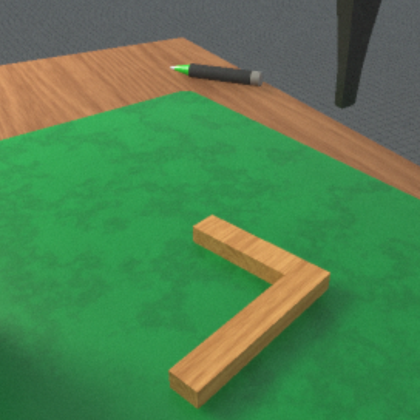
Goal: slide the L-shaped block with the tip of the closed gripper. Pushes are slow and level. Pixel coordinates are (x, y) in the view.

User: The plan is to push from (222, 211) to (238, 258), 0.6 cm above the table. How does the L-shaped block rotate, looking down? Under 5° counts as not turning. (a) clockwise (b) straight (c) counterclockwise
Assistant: c
